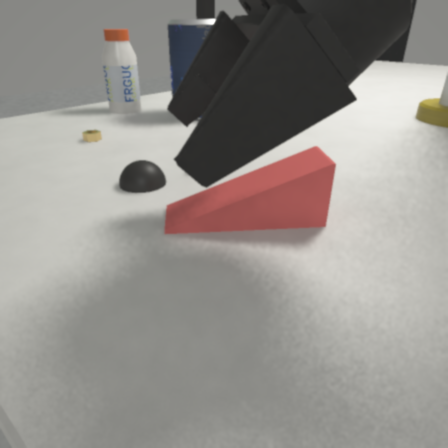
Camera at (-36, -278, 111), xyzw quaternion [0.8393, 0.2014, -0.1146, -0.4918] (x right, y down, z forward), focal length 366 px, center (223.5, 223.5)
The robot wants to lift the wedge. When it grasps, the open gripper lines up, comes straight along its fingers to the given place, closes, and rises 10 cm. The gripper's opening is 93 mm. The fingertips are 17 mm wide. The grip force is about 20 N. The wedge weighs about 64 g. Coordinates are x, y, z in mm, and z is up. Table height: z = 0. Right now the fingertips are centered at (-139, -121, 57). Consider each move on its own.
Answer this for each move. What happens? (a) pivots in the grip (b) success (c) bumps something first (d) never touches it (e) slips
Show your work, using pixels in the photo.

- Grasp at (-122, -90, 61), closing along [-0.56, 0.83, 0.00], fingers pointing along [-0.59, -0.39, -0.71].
Open fingertips: (225, 104) and (251, 146)
Their height above the table: 61 mm
Way in: clear.
Between the pads: nothing. They close 33 mm to the side of it.
Answer: d

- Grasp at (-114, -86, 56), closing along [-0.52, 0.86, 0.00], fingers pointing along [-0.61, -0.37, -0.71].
Open fingertips: (242, 112) and (267, 158)
Their height above the table: 56 mm
Way in: clear.
Between the pads: nothing. They close 24 mm to the side of it.
Answer: d

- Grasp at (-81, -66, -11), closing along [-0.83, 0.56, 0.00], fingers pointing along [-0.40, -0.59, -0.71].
Open fingertips: (265, 203) and (359, 266)
Their height above the table: -11 mm
Way in: a finger hits the table at (288, 184).
Answer: c
